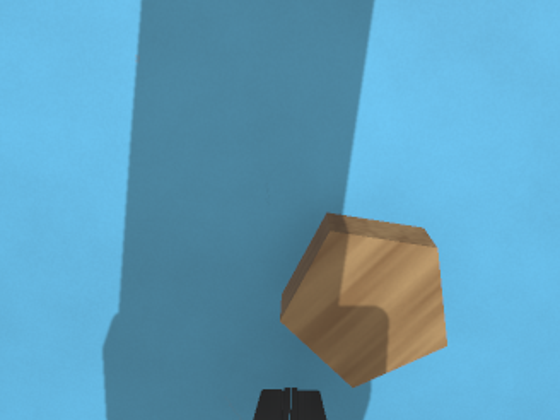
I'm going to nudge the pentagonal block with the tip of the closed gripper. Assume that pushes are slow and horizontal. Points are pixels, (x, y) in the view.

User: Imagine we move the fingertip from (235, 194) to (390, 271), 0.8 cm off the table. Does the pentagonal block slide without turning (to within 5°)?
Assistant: No
